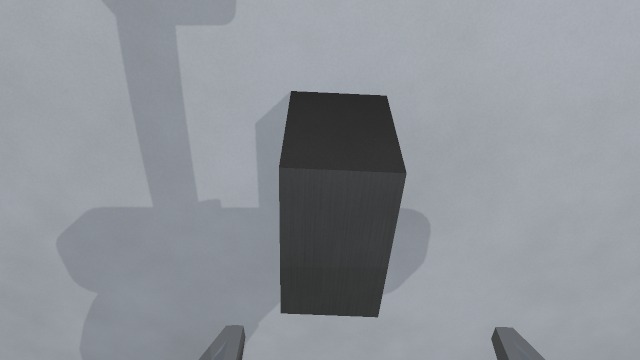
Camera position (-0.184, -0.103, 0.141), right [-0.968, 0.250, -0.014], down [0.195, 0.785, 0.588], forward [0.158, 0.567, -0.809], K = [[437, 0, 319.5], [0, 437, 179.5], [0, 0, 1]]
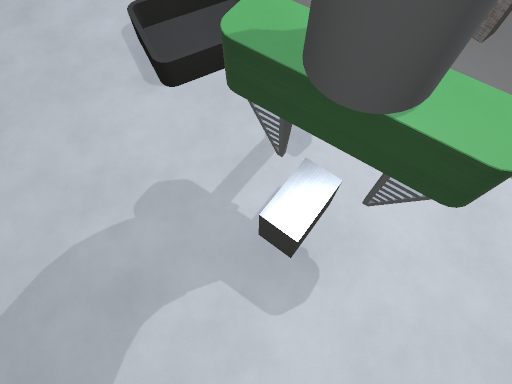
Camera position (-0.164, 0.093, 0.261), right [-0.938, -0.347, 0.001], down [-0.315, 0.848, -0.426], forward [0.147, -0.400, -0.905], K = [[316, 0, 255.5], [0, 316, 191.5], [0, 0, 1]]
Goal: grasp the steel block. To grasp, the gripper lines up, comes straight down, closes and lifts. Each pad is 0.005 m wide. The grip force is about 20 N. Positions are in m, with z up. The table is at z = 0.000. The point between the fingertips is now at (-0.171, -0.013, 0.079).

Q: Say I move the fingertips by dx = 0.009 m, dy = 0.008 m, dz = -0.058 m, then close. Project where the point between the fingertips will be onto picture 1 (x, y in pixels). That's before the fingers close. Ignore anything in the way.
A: (334, 208)

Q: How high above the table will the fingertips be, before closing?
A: 0.021 m

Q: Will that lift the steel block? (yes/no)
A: yes

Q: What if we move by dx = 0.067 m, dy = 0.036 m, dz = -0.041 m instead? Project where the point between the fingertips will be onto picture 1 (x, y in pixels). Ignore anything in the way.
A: (206, 320)

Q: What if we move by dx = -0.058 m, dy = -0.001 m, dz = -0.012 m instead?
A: (606, 251)

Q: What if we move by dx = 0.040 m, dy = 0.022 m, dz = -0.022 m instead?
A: (254, 328)

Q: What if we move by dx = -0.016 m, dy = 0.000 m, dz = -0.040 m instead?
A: (409, 212)

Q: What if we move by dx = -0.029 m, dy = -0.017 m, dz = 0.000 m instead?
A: (492, 262)

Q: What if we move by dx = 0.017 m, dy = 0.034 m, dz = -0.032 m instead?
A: (331, 315)
